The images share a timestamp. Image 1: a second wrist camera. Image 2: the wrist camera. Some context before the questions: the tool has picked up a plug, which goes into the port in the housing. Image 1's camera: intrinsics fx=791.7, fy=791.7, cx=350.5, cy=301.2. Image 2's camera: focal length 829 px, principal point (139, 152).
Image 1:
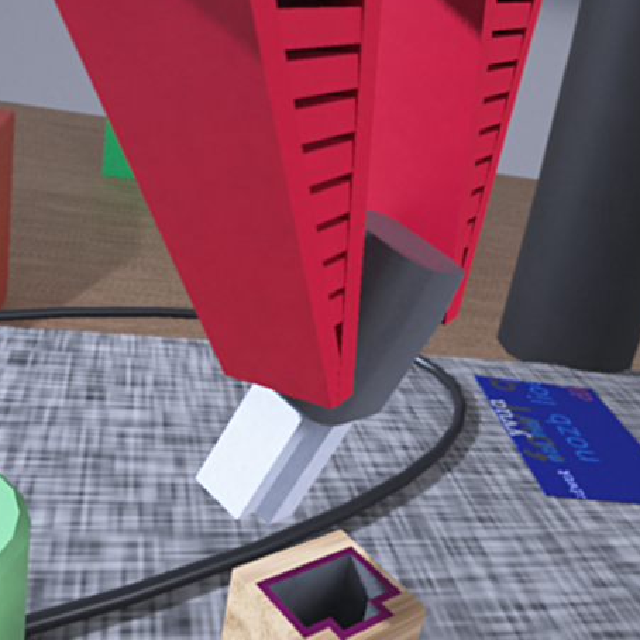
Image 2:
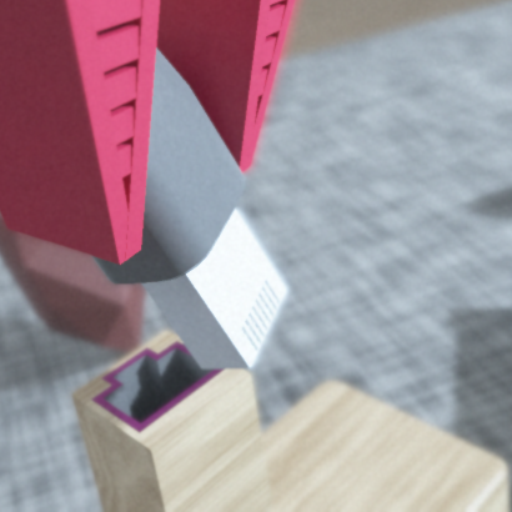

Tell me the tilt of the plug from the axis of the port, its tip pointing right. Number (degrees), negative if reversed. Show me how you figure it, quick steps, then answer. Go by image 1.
Tip at (245, 488)
30 mm back along its center line: (385, 270)
If it were straight, that would be at (287, 237)
The difference has a component of 102.1 px right
At about 9.79 px/mm, that's 102.1 / 9.79 = 10.4 mm
Its tail end leans asin(10.4 / 30) = 20° that way, so its tip points left
Answer: -20
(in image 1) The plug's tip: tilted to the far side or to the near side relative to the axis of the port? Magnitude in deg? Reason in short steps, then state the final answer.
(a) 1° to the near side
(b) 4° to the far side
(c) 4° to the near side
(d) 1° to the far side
If it were straight, the plug would be seen about 56° from end-on
It's seen about 60° from end-on
Its tail end leans 60 - 56 = 4° to the far side, so its tip points to the near side
Answer: c
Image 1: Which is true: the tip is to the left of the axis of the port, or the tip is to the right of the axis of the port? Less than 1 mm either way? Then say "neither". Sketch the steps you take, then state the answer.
Tip at (245, 488), port at (329, 588)
Gap along the axis ≈ 8.6 mm
Pushed straight in, it lands at (235, 550)
Its miss has a component of 99.9 px left
Scale that way ≈ 8.68 px/mm
Offset = 99.9 / 8.68 = 11.5 mm
Answer: Left
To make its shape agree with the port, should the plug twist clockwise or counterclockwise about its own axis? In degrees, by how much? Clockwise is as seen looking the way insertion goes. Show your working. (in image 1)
Across its tip, its midline runs from (219, 463) to (272, 514)
Matched to the port, that would run from (227, 462) to (264, 516)
So it's rolled about 18° counterclockwise
Answer: Clockwise, 18°
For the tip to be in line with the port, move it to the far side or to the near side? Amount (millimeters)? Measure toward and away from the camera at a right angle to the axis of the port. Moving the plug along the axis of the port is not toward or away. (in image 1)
Near side, 3.6 mm
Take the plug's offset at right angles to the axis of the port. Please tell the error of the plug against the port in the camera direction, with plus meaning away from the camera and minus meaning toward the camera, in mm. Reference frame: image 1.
+3.6 mm
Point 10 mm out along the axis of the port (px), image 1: (345, 515)
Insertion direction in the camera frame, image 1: [-0.18, 0.92, 0.34]
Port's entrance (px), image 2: (159, 383)
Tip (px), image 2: (246, 330)
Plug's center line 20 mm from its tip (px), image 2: (155, 195)
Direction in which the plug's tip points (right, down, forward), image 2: [0.52, 0.78, 0.36]
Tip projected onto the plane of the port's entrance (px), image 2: (256, 391)
